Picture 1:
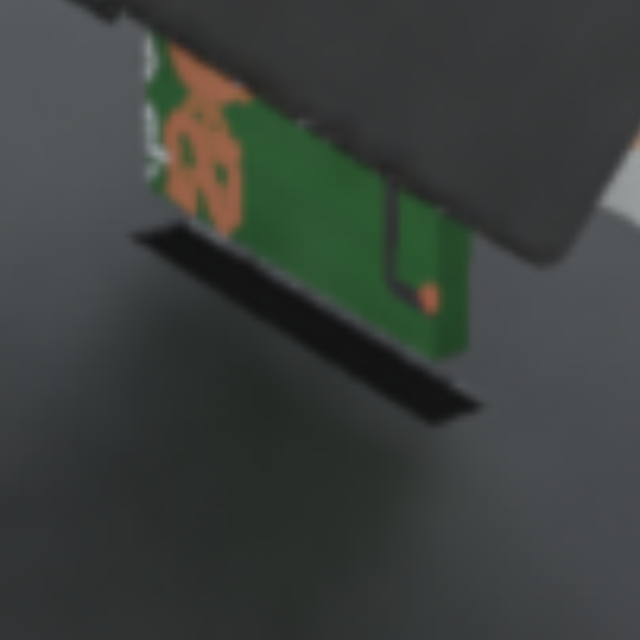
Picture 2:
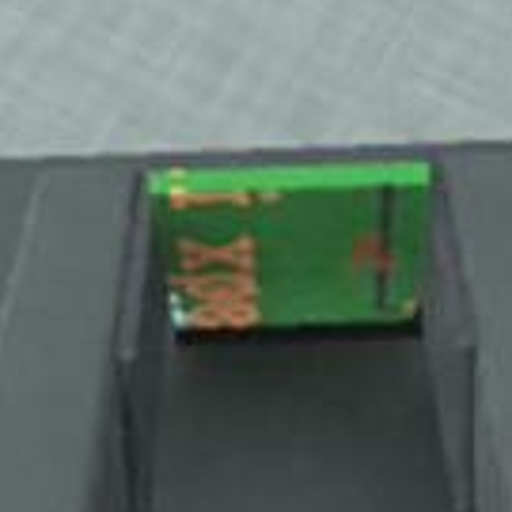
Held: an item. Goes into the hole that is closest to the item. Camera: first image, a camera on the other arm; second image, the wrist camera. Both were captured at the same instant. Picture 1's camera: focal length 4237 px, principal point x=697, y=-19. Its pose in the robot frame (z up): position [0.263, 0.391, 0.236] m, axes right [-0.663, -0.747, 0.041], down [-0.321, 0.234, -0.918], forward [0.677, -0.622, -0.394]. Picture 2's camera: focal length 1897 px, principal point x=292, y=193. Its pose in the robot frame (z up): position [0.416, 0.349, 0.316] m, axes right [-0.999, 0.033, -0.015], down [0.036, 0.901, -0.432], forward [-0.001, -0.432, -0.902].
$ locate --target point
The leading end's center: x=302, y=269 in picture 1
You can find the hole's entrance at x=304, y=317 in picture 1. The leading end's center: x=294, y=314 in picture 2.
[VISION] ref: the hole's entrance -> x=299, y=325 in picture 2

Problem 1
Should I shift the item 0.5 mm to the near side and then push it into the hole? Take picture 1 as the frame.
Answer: Yes. It's already straight, so go ahead.
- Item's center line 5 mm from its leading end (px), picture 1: x=302, y=180
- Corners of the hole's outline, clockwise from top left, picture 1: x=131, y=236, x=186, y=218, x=489, y=404, x=433, y=425
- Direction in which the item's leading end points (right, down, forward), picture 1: [-0.04, 0.92, 0.40]
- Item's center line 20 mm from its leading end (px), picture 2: x=291, y=233
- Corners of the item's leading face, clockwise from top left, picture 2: x=176, y=309, x=412, y=300, x=413, y=319, x=176, y=328
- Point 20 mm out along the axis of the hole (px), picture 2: x=297, y=246
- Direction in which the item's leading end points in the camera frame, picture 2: [0.01, 0.43, 0.90]
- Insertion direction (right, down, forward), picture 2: [0.01, 0.43, 0.90]
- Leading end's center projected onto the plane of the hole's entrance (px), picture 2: x=295, y=323
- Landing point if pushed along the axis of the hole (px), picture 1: x=302, y=312

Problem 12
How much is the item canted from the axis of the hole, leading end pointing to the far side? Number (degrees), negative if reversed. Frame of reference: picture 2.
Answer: 0
